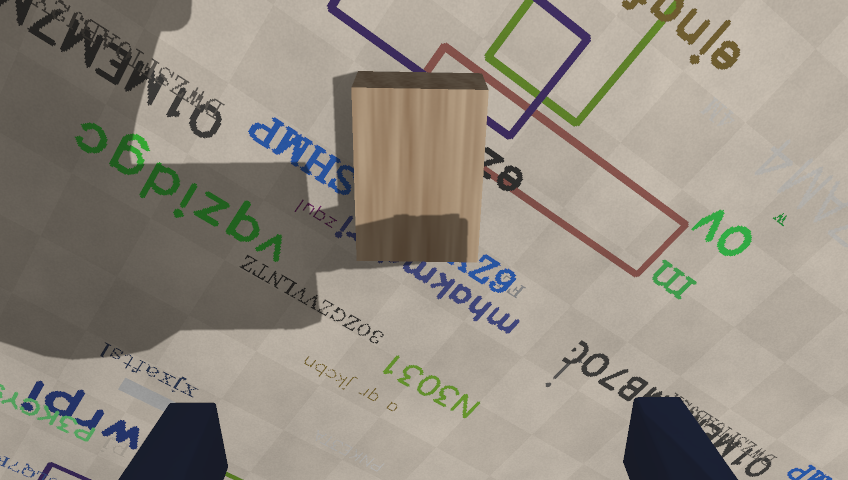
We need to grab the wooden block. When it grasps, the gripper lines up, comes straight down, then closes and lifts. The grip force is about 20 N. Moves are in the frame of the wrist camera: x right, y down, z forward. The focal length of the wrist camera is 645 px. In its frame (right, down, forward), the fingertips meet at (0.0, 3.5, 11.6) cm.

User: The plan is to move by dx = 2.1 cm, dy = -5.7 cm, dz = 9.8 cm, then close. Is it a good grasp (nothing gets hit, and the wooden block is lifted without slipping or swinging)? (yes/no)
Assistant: no

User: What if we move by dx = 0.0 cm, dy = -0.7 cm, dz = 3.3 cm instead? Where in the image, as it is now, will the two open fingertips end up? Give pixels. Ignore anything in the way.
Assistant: (266, 363) and (583, 360)

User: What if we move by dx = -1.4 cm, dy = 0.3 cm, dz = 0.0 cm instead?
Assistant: (145, 455) and (551, 450)

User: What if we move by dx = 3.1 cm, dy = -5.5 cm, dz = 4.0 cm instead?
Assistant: (400, 158) and (702, 154)

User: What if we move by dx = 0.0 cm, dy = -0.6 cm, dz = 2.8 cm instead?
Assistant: (261, 373) and (588, 369)
